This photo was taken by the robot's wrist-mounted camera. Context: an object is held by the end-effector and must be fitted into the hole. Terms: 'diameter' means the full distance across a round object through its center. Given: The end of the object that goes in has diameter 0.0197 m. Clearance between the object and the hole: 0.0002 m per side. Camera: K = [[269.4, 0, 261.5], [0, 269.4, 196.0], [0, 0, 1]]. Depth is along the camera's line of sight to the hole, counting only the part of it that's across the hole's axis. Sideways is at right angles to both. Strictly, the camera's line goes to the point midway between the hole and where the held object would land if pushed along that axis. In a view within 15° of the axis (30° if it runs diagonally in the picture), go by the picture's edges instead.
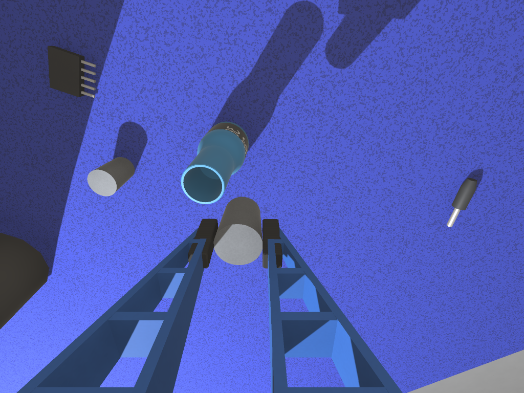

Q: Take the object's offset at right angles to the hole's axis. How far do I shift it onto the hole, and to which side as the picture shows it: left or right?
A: 24.2 mm to the left
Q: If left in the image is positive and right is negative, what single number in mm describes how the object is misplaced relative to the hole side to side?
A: -24.2 mm
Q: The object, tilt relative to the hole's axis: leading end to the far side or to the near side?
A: Far side
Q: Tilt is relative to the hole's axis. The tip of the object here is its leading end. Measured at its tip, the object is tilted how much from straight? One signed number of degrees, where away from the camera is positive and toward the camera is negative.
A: +5°
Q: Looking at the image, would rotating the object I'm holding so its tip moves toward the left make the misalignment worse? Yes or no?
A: Yes
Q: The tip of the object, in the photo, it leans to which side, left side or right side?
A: left
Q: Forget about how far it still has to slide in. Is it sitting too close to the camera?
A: No
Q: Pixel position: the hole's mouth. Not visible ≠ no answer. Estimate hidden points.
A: (202, 185)
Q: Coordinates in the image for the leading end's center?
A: (242, 212)
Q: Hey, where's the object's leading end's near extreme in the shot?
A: (249, 198)
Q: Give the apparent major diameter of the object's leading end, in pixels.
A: 35
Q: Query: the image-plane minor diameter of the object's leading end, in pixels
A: 31
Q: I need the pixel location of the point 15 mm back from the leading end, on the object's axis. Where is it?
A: (240, 227)
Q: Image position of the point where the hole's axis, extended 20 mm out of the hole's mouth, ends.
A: (191, 204)
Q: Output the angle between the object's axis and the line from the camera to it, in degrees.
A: 28
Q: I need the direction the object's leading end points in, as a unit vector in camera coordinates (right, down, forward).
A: [0.00, -0.42, 0.91]
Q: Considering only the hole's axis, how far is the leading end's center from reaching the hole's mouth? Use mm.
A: 2.3 mm
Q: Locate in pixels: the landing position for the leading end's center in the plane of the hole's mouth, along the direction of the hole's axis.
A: (243, 210)
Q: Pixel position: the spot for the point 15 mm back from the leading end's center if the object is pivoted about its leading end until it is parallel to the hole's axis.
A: (238, 229)
